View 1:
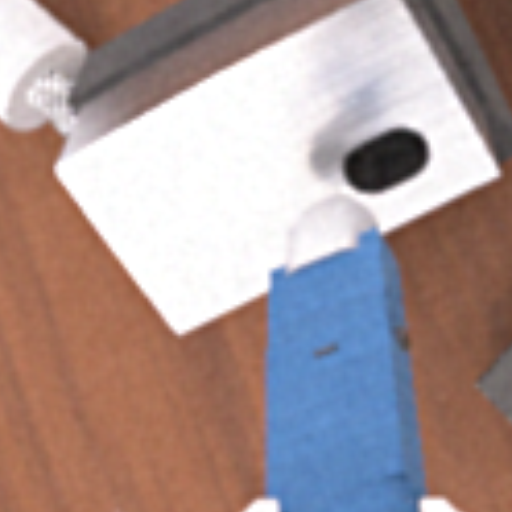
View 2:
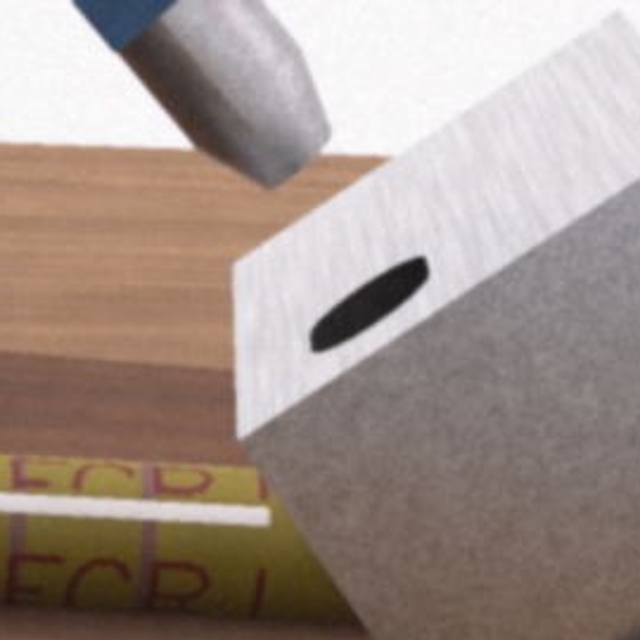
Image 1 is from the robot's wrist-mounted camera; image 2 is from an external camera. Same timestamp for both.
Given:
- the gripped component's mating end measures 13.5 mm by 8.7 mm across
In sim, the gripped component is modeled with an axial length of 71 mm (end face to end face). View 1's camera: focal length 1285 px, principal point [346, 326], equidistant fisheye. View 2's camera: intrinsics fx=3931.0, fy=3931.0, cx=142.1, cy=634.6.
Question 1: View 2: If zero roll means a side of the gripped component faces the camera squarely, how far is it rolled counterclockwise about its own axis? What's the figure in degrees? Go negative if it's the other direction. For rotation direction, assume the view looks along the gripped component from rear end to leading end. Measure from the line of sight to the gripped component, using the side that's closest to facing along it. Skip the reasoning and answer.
-9

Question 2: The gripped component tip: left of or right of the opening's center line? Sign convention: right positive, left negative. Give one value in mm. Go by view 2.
1.5

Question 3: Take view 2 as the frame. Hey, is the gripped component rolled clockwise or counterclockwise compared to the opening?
Clockwise

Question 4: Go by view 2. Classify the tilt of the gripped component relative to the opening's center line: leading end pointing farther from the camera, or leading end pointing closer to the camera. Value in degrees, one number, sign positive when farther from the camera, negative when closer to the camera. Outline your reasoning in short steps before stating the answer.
If it were straight, the gripped component would be seen about 82° from end-on
It's seen about 84° from end-on
Its rear end leans 84 - 82 = 2° farther from the camera, so its leading end points closer to the camera
Final answer: -2

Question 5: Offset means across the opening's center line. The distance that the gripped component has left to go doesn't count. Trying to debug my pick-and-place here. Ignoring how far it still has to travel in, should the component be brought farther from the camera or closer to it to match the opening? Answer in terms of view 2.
Closer
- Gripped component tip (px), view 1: [329, 212]
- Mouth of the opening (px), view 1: [386, 161]
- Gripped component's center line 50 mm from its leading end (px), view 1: [344, 462]
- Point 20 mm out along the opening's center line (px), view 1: [393, 226]
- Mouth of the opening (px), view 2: [369, 304]
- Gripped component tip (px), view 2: [300, 160]
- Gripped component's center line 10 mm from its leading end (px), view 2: [201, 40]
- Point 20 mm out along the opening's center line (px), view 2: [190, 39]
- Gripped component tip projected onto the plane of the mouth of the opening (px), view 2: [373, 269]
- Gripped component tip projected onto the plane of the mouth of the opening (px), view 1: [329, 185]
